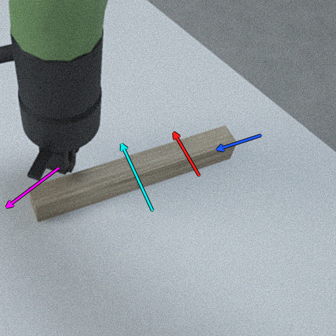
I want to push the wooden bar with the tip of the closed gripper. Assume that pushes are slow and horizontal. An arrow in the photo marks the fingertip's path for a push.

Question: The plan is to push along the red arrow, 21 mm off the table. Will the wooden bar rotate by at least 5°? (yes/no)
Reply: yes
